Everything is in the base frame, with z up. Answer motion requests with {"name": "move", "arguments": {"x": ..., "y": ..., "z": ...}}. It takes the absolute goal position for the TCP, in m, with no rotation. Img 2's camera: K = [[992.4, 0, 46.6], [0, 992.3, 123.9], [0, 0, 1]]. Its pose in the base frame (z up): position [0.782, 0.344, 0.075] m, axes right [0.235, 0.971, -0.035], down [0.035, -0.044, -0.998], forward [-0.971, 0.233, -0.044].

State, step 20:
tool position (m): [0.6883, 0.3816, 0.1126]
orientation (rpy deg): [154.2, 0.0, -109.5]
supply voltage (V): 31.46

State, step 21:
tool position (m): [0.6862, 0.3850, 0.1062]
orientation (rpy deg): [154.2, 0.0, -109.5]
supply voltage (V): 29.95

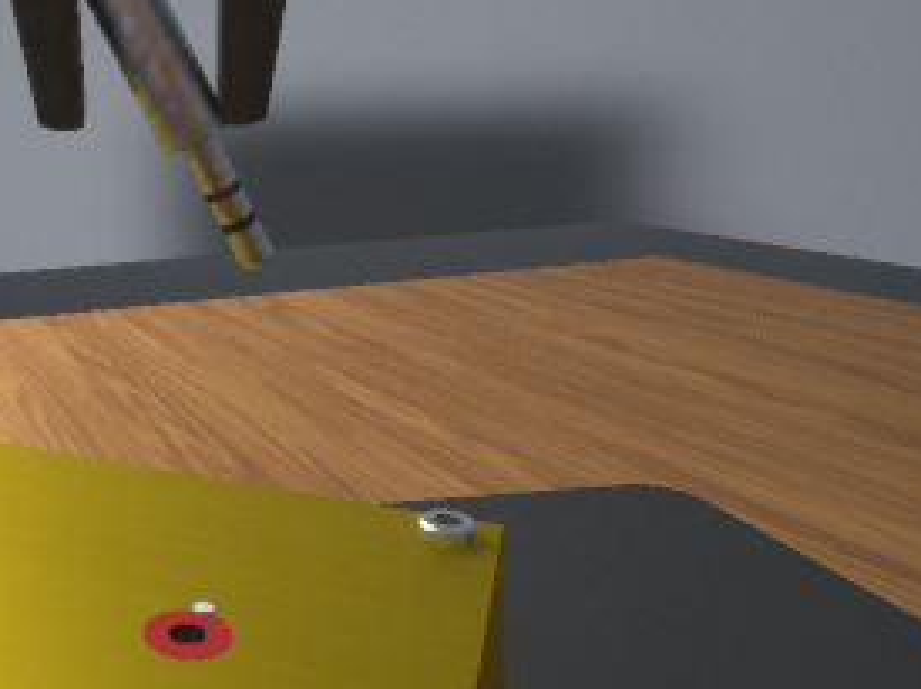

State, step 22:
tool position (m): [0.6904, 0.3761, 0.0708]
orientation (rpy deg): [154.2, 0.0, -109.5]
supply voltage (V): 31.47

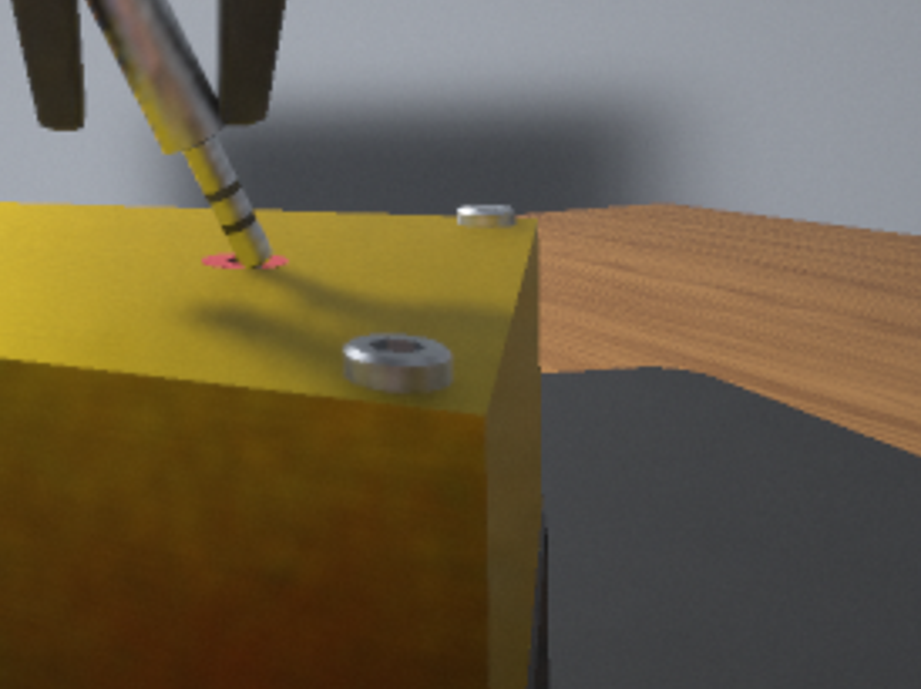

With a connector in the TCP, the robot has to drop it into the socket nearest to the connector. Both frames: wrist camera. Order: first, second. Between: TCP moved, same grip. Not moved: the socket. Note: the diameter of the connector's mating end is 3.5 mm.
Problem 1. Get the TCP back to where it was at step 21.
{"name": "move", "arguments": {"x": 0.6862, "y": 0.3850, "z": 0.1062}}
